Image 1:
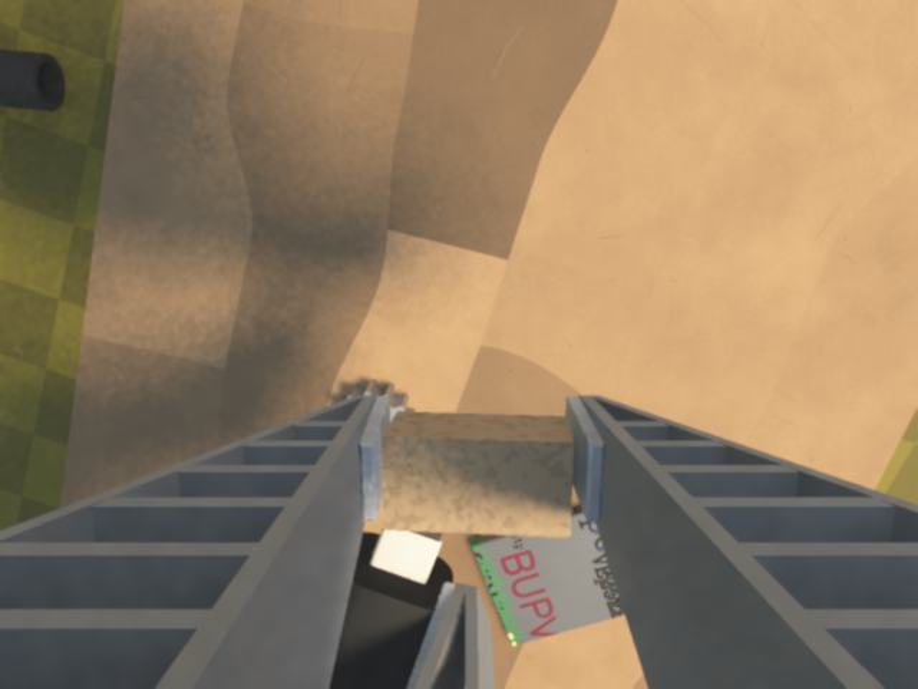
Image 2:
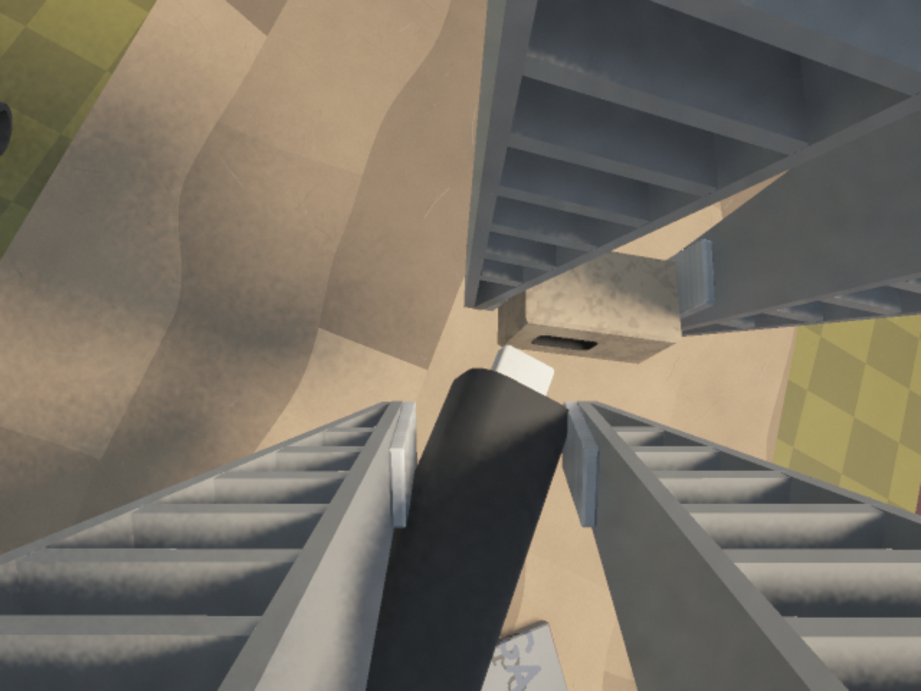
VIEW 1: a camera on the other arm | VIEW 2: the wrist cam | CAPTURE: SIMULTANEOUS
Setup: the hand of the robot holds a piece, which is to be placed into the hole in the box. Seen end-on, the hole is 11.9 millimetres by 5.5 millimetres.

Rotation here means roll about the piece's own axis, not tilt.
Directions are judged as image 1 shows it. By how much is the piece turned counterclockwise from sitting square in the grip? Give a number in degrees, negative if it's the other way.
22
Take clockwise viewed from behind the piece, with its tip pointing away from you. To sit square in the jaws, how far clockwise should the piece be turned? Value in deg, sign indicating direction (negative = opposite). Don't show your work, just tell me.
-22
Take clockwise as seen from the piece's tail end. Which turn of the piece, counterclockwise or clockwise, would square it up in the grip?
counterclockwise
